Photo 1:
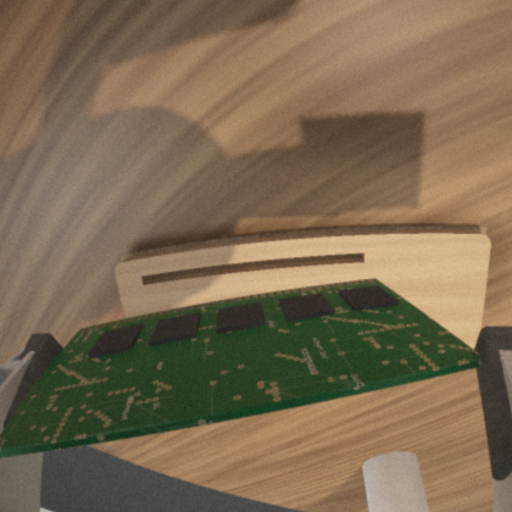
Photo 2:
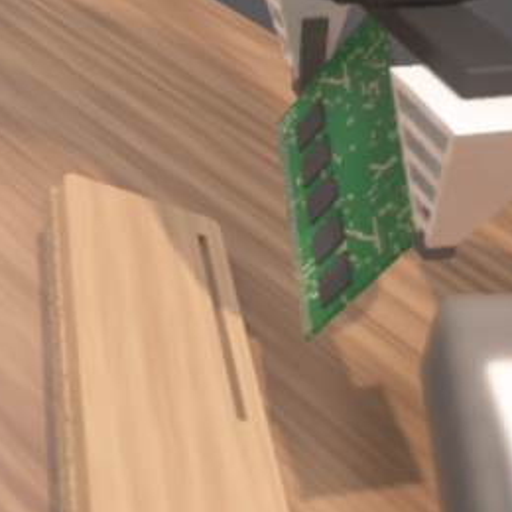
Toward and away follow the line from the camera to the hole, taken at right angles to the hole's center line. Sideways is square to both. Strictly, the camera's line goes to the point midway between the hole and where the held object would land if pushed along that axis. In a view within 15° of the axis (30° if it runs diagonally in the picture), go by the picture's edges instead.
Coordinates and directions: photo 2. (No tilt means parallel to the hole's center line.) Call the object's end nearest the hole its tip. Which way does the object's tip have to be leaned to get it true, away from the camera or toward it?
Toward
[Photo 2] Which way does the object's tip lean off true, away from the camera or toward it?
Away
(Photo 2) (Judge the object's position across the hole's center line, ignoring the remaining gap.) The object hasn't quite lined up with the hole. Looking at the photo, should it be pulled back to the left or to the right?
It should be pulled back to the left.
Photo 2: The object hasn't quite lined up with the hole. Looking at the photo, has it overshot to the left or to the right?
It has overshot to the right.
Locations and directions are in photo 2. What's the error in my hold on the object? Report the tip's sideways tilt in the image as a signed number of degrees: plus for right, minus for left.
-7°
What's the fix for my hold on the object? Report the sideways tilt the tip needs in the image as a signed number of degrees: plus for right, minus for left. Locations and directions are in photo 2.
7°
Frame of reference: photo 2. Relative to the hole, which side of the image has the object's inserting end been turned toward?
Left
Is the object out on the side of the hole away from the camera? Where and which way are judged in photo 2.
Yes
